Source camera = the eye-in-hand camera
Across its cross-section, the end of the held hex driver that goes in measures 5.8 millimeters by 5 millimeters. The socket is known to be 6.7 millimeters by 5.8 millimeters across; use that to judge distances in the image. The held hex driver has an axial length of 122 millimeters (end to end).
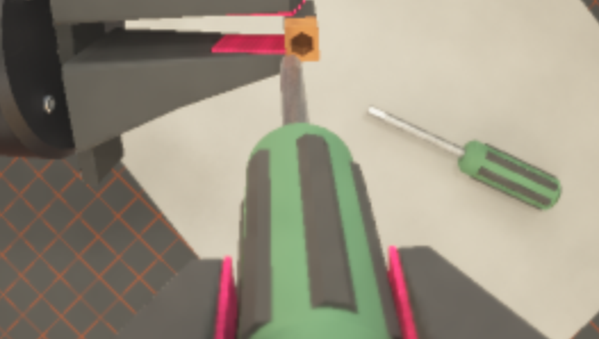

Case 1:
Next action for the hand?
Twist the held hex driver 21 degrees anticlockwise, as seen from its tail end. Shift the held hex driver 3.2 mm to the right and 5.1 mm nearer to the camera. Then slide it straight in.
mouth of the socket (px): x=302, y=44
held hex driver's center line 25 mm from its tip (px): x=293, y=98
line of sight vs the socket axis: 18 degrees
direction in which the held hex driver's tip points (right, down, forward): [-0.04, -0.39, 0.92]
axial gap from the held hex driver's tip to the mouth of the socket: 0.2 mm
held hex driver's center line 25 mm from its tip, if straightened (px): x=291, y=100
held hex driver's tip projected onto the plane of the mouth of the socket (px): x=290, y=63
